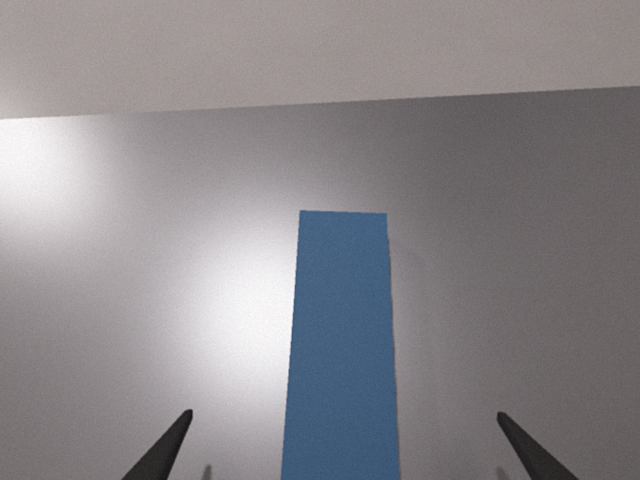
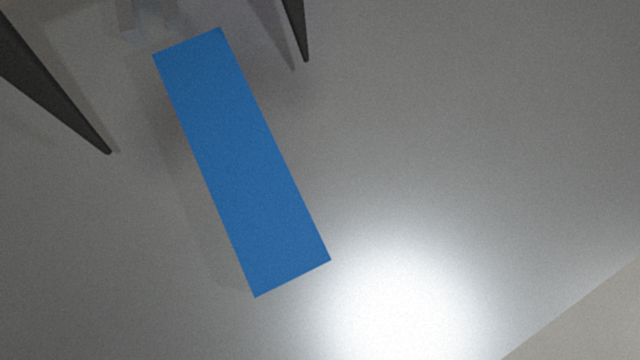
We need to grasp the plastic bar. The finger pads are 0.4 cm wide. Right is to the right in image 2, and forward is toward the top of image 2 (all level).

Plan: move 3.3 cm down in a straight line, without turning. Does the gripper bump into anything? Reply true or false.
true
